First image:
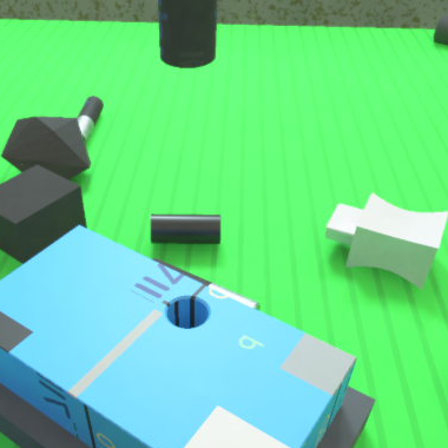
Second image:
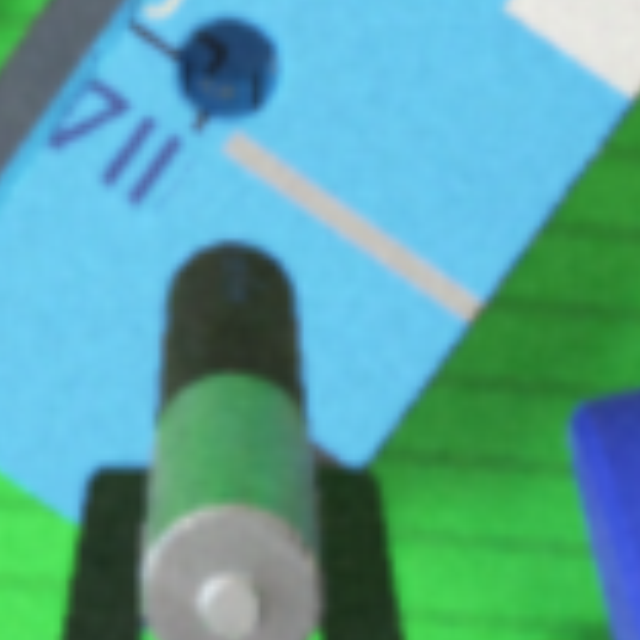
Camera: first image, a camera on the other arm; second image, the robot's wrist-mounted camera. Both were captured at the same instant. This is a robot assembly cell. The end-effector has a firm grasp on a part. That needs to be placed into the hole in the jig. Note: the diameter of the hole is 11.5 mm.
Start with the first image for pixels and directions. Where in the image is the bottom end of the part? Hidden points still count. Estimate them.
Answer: x=187, y=58

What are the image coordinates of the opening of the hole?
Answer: x=187, y=311

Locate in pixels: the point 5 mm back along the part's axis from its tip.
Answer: x=187, y=31

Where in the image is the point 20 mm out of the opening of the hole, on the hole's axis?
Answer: x=187, y=255

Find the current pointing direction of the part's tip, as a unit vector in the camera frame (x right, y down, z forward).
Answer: [0.01, 0.73, 0.68]

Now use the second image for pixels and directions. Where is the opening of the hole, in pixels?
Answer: x=230, y=70

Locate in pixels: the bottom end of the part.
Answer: x=231, y=304

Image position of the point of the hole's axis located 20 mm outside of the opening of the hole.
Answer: x=230, y=123

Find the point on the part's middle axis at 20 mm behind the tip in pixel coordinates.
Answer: x=231, y=415

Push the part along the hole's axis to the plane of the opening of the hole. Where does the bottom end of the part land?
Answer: x=230, y=70

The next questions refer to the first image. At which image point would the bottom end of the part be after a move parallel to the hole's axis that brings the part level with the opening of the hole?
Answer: x=187, y=311

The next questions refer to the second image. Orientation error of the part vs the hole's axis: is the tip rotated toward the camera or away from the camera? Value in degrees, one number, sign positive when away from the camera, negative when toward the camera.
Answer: 0.0

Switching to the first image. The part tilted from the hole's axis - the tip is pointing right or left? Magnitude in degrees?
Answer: 0.0 degrees
